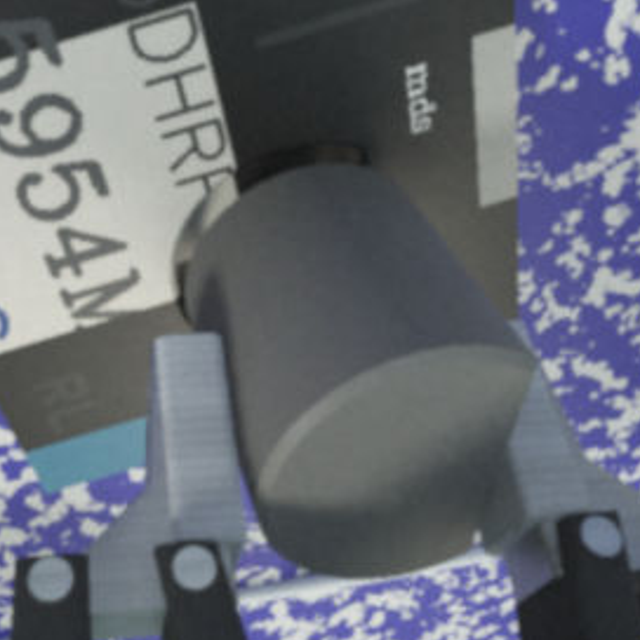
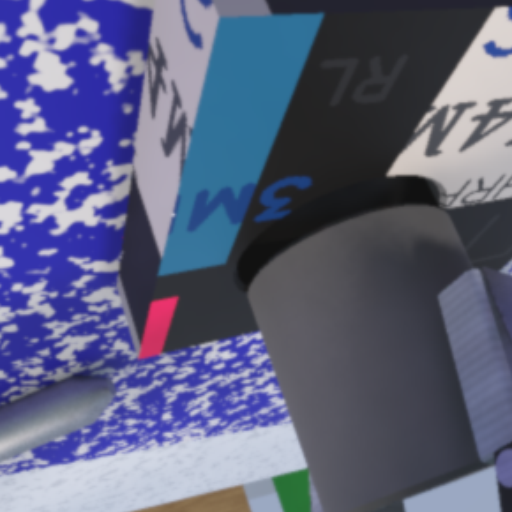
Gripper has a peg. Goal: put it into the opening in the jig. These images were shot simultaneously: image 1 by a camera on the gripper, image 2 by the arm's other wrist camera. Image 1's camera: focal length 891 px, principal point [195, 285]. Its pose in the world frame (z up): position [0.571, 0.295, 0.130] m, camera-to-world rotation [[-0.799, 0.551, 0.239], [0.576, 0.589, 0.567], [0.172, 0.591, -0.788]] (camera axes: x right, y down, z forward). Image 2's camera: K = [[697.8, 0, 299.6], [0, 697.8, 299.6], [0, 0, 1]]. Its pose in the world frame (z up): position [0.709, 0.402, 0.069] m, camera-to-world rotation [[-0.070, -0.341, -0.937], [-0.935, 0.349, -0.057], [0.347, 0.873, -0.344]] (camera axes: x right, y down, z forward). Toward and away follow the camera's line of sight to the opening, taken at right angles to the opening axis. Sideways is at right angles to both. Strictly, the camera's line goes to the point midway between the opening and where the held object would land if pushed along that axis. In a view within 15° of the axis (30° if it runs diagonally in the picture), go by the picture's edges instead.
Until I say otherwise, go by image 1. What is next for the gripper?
Swing the peg's tail end 2° to the left, pivoting on its leading end. Twist it 17° anticlockwise, as seen from its tail end. Then slide it straight in.
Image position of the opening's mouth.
[302, 260]
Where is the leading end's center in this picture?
[307, 272]
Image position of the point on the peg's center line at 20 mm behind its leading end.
[351, 354]
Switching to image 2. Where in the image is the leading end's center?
[347, 258]
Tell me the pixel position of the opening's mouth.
[341, 244]
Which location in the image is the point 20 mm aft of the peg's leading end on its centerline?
[387, 356]
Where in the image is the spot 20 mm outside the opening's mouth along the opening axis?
[383, 339]
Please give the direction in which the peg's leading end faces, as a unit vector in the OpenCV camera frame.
[-0.33, -0.89, 0.31]
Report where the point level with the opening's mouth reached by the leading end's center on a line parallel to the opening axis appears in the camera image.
[341, 244]
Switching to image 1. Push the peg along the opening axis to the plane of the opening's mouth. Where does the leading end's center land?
[302, 261]
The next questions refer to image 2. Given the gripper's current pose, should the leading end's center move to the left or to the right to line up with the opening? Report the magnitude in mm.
0 mm
